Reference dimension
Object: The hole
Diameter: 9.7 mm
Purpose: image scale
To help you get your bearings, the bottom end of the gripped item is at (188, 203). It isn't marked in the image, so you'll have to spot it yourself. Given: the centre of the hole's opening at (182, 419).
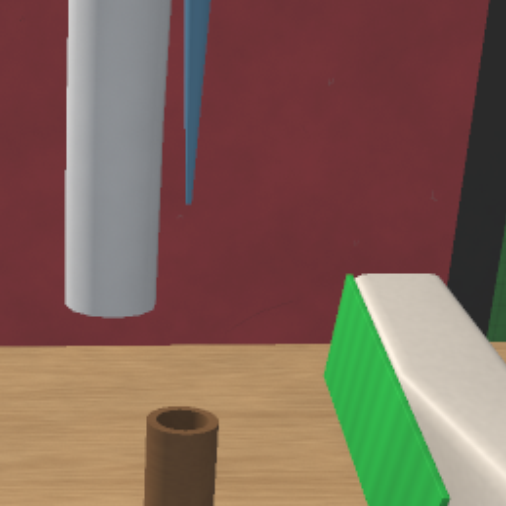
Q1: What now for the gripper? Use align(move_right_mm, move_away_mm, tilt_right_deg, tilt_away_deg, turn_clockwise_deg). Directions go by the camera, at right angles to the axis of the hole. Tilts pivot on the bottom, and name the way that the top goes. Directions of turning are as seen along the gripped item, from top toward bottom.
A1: align(0.7, 0.4, 0, 0, 0)
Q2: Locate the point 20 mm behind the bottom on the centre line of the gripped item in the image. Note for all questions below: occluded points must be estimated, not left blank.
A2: (194, 80)
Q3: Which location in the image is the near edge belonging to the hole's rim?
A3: (182, 430)
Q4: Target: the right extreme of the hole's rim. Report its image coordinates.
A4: (208, 421)
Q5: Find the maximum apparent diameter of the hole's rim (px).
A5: 53
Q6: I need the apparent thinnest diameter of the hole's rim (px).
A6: 20
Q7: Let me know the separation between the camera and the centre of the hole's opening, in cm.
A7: 17.6 cm
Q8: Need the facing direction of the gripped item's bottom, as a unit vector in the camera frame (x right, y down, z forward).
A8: [0.00, 0.93, 0.36]
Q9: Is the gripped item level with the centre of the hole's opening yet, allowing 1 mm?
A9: No
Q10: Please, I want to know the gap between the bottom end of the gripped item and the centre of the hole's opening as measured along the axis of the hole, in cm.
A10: 4.0
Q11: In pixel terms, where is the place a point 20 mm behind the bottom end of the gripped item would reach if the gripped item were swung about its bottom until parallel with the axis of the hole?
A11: (194, 80)
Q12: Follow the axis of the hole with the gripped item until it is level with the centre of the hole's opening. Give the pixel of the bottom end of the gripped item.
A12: (178, 420)
